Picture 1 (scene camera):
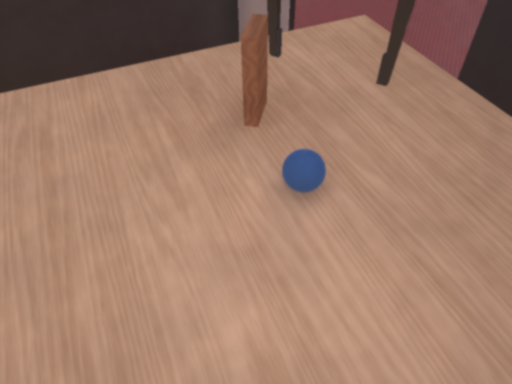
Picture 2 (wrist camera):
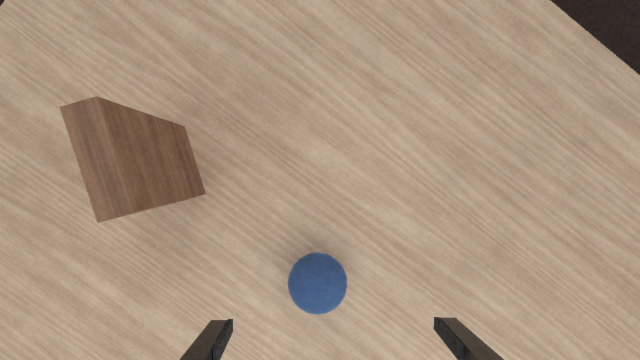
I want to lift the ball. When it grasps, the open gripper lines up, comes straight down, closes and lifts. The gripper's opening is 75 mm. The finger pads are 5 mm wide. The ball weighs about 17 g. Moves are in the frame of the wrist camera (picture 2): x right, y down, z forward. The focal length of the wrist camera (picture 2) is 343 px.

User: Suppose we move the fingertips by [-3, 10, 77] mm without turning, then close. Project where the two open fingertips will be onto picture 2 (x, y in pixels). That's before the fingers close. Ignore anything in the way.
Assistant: [260, 287] and [385, 286]

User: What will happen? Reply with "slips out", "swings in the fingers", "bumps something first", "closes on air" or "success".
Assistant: slips out

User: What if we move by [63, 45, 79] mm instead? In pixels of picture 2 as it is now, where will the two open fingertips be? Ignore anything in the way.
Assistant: [371, 343] and [493, 342]

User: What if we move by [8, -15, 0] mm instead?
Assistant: [256, 283] and [455, 282]
